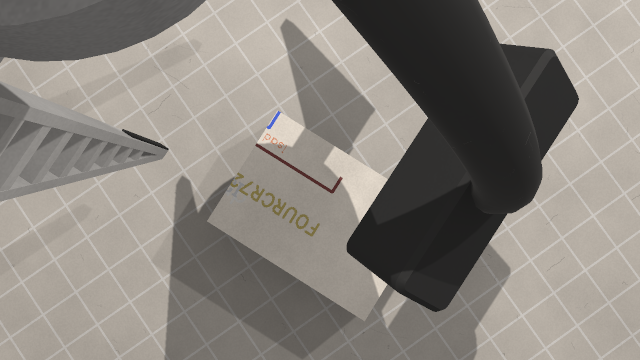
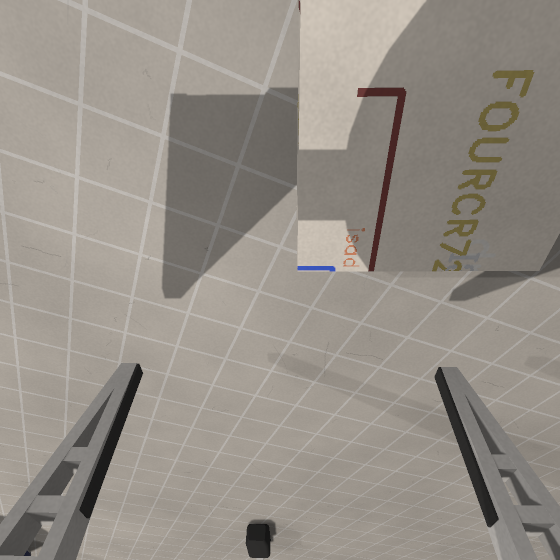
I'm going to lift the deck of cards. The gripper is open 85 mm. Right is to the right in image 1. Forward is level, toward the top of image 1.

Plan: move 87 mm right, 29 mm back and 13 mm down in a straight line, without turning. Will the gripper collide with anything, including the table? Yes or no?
Yes
